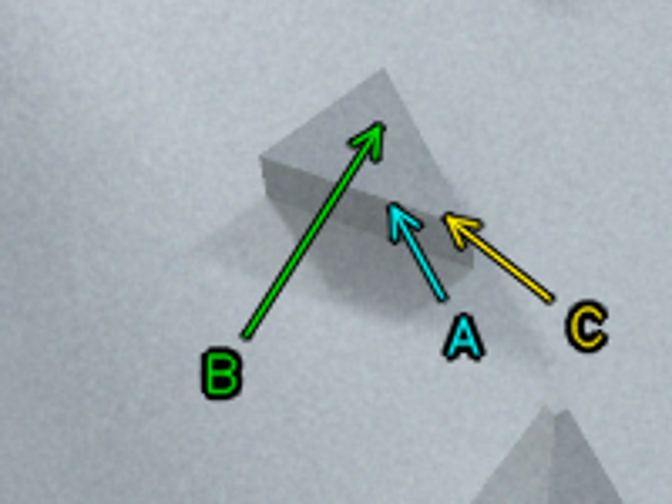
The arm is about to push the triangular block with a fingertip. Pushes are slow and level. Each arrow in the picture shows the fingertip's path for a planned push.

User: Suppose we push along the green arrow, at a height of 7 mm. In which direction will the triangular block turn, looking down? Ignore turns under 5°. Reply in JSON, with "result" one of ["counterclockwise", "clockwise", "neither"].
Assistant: {"result": "clockwise"}
